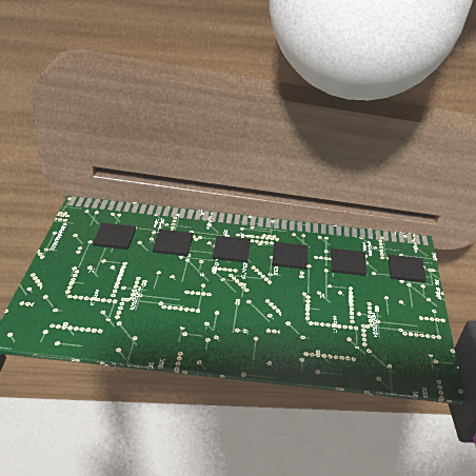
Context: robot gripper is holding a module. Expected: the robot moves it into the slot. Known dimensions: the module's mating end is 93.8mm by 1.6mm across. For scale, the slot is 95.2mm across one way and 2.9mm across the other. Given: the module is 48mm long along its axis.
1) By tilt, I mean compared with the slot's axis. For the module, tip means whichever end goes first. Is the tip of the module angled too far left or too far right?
Too far right
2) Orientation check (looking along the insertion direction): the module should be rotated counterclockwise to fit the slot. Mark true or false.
False
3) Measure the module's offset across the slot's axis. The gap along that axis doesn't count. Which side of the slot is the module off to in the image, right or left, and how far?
Left, 5.9 mm
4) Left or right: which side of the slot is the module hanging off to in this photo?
left
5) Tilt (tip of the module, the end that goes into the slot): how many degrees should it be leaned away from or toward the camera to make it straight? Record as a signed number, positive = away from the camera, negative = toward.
3.6°
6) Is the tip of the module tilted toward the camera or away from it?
toward
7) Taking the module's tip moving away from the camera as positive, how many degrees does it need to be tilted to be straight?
3.6°
